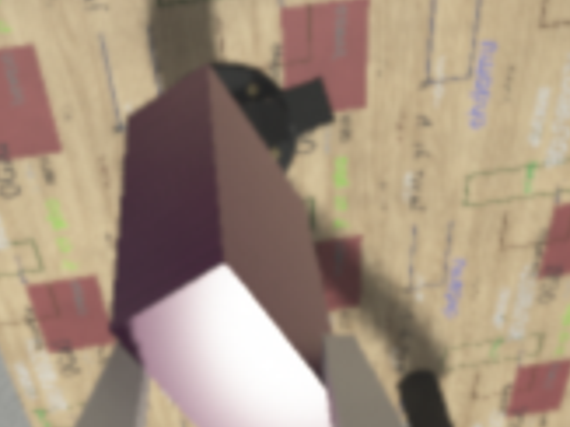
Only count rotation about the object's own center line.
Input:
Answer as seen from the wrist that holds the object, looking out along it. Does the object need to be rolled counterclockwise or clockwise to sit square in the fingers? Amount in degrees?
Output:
Clockwise, 32 degrees

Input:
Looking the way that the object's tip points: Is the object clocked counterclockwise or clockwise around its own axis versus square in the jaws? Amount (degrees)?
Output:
Counterclockwise, 32 degrees
